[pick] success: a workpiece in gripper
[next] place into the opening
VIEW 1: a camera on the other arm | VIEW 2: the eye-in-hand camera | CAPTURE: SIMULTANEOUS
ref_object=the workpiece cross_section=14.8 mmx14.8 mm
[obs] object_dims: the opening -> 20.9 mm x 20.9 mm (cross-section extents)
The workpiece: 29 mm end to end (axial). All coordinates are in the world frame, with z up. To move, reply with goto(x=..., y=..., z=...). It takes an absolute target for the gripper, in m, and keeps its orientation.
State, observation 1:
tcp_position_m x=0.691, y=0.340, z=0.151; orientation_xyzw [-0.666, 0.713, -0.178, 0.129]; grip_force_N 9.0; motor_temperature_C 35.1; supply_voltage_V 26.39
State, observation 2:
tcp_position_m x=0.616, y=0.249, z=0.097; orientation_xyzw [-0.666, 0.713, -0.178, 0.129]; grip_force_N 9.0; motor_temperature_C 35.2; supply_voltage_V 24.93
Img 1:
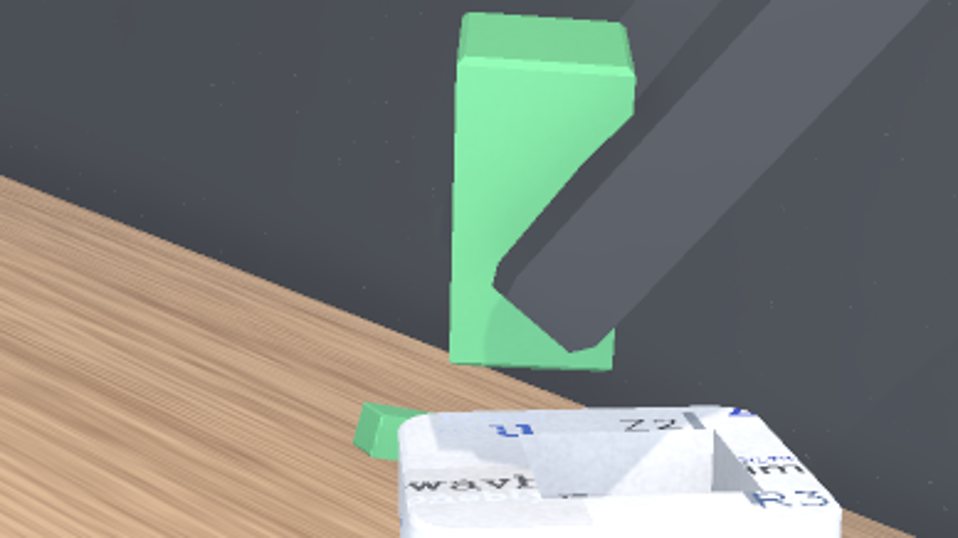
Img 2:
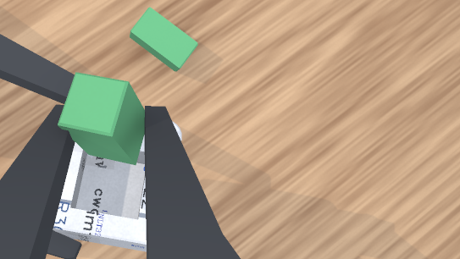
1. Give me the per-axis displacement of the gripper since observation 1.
x=-0.075, y=-0.091, z=-0.054
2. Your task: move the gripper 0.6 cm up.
goto(x=0.616, y=0.249, z=0.103)
